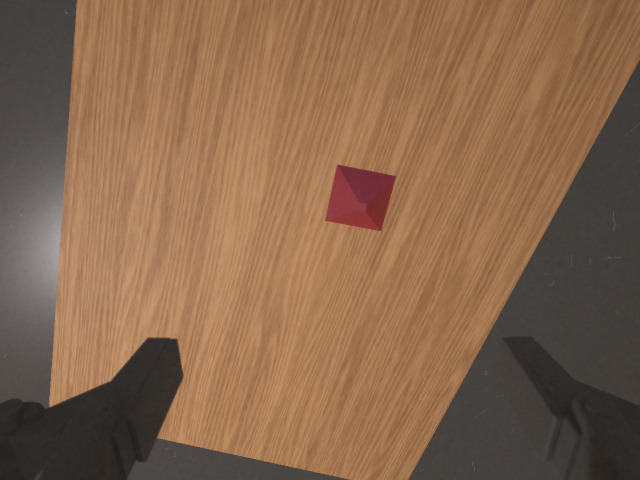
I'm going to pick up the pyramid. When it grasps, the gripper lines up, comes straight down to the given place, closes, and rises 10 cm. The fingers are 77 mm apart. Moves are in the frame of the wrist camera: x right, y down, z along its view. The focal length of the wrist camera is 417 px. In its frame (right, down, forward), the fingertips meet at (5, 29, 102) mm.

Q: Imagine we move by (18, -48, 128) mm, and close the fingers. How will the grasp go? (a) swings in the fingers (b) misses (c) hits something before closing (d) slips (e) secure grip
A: d

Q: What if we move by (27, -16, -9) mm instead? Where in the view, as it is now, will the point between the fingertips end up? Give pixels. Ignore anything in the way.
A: (460, 298)

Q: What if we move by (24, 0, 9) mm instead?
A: (427, 347)

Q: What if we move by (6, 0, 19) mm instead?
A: (355, 338)

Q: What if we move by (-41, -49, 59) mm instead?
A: (226, 186)

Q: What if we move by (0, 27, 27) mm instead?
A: (335, 421)

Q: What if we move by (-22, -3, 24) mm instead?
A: (262, 325)

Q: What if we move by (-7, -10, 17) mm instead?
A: (309, 303)

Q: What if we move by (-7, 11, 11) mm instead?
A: (312, 386)
